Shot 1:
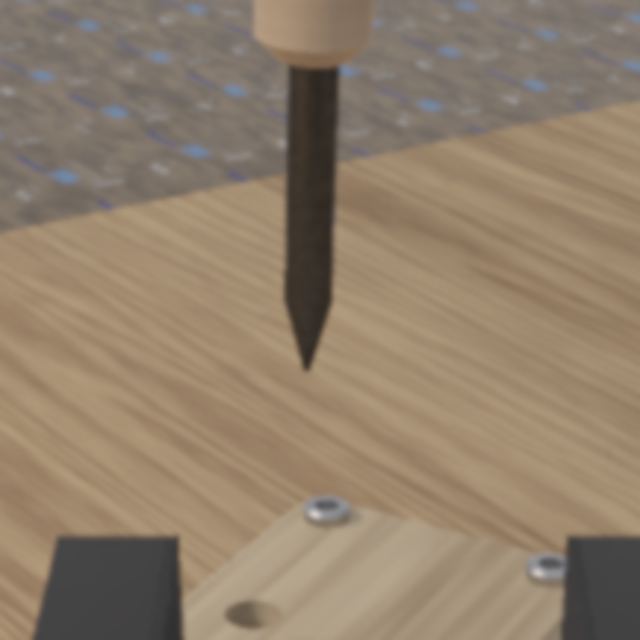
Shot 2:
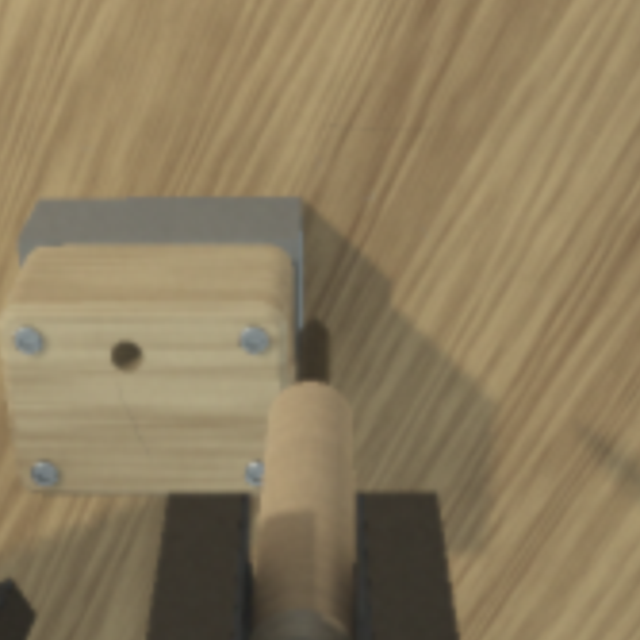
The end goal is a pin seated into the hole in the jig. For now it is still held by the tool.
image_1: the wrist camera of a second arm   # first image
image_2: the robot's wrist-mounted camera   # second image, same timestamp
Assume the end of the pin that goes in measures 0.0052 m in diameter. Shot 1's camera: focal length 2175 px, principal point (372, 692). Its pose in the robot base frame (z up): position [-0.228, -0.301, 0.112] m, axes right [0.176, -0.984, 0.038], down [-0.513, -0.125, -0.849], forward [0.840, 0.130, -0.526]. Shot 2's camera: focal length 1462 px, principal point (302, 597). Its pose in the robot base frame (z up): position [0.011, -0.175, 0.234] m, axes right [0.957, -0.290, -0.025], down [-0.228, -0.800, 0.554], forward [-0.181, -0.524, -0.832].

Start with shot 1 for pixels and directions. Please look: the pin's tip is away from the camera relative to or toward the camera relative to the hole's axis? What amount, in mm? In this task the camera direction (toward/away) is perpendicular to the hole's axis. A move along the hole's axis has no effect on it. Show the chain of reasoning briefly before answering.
Shot 1: leading end at (306, 370), hole at (253, 614)
Shot 2: leading end at (314, 318), hole at (126, 356)
Let g be the gap along the axis, d the offset away from shot 1's camera, and s the offset to the right in shot 1
s ≈ 4.9 mm
In shot 1 it looks 25.8 mm out along the axis: 0.87 g + 0.5 d - 0.01 s = 25.8
In shot 2 it looks -14.5 mm out along the axis: 0.43 g - 0.67 d + 0.61 s = -14.5
Solving: g = 10.7 mm, d = 33.0 mm
Final answer: away, 33.0 mm

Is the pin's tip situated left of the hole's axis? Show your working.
Leading end at (306, 370), hole at (253, 614)
Gap along the axis ≈ 10.8 mm
Pushed straight in, it lands at (304, 462)
Its miss has a component of 48.1 px right
Scale that way ≈ 9.84 px/mm
Offset = 48.1 / 9.84 = 4.9 mm
Final answer: no

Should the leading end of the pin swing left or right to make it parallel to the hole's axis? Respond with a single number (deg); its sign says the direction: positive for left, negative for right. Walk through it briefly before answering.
Leading end at (306, 370)
30 mm back along its center line: (313, 87)
If it were straight, that would be at (313, 88)
The difference has a component of 0.2 px left
At about 10.16 px/mm, that's 0.2 / 10.16 = 0.0 mm
Its back end leans asin(0.0 / 30) = 0° that way
Final answer: 0

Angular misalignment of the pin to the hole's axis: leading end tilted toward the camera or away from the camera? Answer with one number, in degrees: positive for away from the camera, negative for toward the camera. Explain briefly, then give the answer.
Leading end at (306, 370)
30 mm back along its center line: (313, 87)
If it were straight, that would be at (313, 88)
The difference has a component of 0.2 px away from the camera
At about 2.96 px/mm, that's 0.2 / 2.96 = 0.1 mm
Its back end leans asin(0.1 / 30) = 0° that way
Final answer: 0
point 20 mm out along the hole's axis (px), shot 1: (255, 422)
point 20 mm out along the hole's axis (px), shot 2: (110, 410)
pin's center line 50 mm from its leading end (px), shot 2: (308, 474)
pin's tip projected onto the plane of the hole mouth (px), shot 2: (316, 291)

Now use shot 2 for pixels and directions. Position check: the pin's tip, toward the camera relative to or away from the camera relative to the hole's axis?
toward

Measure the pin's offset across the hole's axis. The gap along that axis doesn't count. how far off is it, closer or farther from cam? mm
closer, 17.6 mm
